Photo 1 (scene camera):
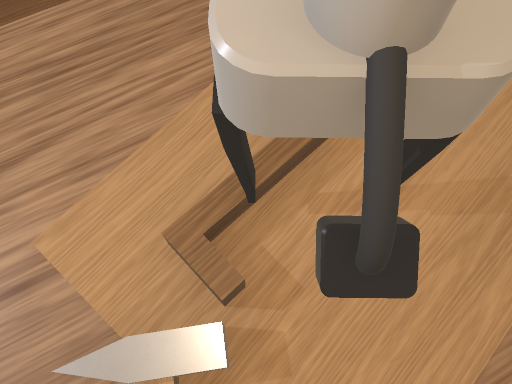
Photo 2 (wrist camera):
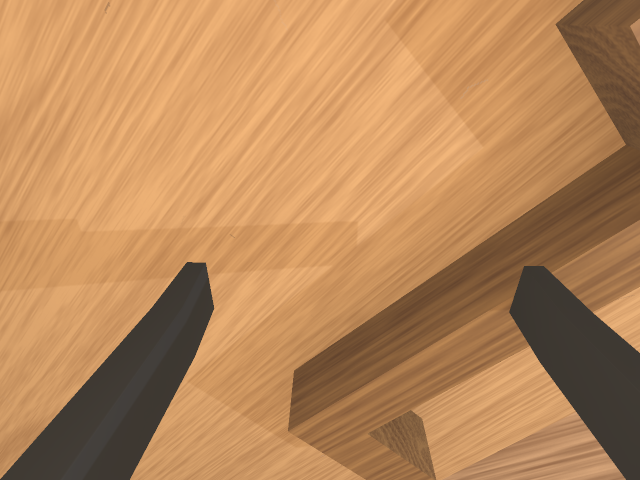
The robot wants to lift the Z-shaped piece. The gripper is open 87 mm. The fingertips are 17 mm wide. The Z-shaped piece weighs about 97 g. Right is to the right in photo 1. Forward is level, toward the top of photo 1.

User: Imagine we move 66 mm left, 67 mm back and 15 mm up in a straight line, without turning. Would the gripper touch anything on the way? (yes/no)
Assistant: no
